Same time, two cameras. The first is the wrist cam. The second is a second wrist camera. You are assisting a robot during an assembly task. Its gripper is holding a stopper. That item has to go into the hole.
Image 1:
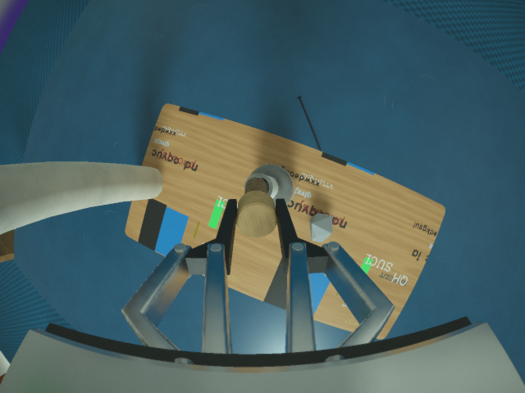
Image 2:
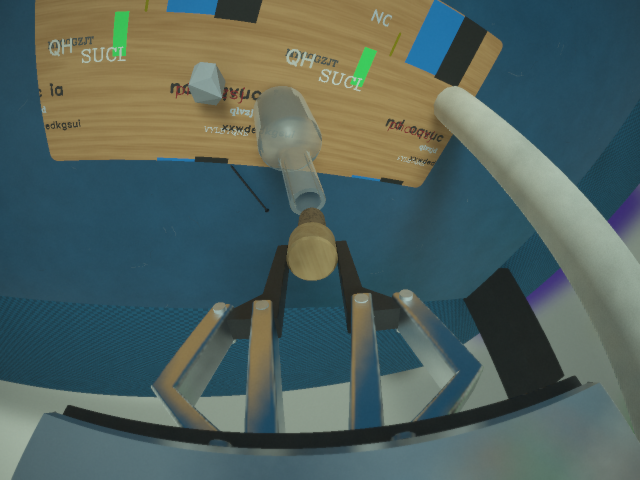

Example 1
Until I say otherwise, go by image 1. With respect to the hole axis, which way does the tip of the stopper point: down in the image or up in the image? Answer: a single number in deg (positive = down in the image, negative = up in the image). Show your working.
Tip at (256, 186)
30 mm back along its center line: (256, 207)
If it were straight, that would be at (247, 186)
The difference has a component of 20.9 px down in the image
At about 1.68 px/mm, that's 20.9 / 1.68 = 12.4 mm
Its tail end leans asin(12.4 / 30) = 24° that way, so its tip points up in the image
Answer: -24
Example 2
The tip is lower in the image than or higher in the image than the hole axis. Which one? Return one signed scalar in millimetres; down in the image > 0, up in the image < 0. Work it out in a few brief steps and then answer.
Tip at (256, 186), hole at (258, 187)
Gap along the axis ≈ 14.6 mm
Pushed straight in, it lands at (259, 187)
Its miss has a component of 0.3 px up in the image
Scale that way ≈ 1.3 px/mm
Offset = 0.3 / 1.3 = 0.2 mm
Answer: -0.2
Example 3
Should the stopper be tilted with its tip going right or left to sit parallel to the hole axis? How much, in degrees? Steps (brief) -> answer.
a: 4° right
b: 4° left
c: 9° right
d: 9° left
Tip at (256, 186)
30 mm back along its center line: (256, 207)
If it were straight, that would be at (247, 186)
The difference has a component of 8.1 px right
At about 1.66 px/mm, that's 8.1 / 1.66 = 4.9 mm
Its tail end leans asin(4.9 / 30) = 9° that way, so its tip points left
Answer: c
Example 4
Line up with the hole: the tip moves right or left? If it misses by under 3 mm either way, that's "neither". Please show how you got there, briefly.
Tip at (256, 186), hole at (258, 187)
Gap along the axis ≈ 14.6 mm
Pushed straight in, it lands at (259, 187)
Its miss has a component of 1.0 px right
Scale that way ≈ 1.29 px/mm
Offset = 1.0 / 1.29 = 0.8 mm
Answer: neither
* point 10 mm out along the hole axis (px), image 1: (256, 187)
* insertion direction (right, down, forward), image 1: [0.14, -0.07, 0.99]
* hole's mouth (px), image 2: (308, 202)
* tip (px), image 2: (311, 219)
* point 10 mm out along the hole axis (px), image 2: (311, 213)
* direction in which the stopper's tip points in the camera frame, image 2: [-0.04, -0.47, 0.88]
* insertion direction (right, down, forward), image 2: [-0.23, -0.77, 0.60]
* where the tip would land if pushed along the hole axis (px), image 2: (306, 202)
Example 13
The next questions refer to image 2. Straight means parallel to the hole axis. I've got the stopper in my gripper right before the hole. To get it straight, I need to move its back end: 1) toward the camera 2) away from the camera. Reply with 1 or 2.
2
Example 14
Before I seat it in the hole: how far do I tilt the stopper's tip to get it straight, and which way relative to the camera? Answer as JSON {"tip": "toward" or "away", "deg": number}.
{"tip": "toward", "deg": 26}
